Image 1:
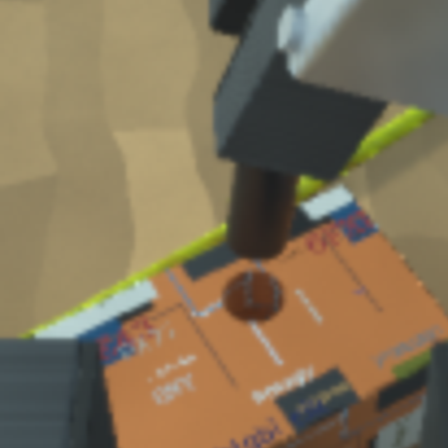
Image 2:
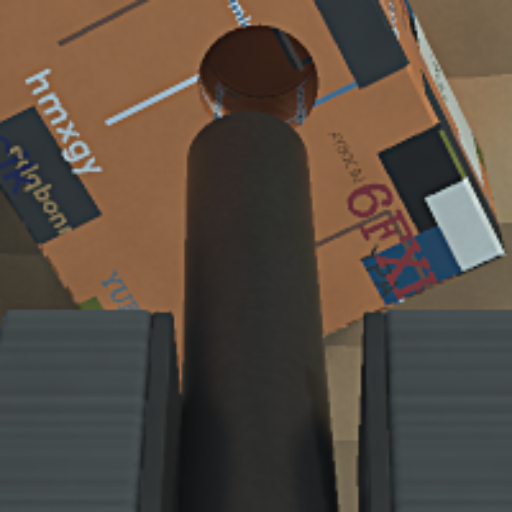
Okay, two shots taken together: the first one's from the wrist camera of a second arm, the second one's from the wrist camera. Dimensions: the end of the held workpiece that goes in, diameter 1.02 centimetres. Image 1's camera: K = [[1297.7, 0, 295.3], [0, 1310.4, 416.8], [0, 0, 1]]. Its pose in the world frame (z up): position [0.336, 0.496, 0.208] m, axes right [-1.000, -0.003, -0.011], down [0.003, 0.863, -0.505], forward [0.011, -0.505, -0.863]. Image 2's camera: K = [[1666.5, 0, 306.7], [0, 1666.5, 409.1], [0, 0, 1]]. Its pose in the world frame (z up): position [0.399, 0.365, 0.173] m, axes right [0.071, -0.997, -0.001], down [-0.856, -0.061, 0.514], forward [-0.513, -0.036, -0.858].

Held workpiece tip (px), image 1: (256, 237)
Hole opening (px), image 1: (253, 296)
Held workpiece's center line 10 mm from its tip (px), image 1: (263, 193)
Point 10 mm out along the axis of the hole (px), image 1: (251, 260)
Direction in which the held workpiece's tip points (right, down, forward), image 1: [-0.14, 0.55, 0.83]
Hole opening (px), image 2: (257, 83)
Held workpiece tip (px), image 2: (247, 164)
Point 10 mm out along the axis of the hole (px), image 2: (254, 124)
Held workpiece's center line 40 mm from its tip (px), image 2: (258, 488)
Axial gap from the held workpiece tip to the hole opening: 16.6 mm
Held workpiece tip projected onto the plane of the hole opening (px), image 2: (253, 94)
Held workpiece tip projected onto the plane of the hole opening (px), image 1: (259, 298)
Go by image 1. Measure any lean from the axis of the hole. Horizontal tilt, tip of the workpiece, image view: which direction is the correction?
Right
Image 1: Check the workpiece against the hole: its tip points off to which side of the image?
Left
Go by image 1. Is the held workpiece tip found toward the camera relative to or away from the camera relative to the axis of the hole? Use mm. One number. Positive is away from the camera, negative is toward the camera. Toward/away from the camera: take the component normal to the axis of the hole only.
-0.4
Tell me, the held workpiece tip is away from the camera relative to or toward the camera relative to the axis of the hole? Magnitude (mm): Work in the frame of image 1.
Toward, 0.4 mm
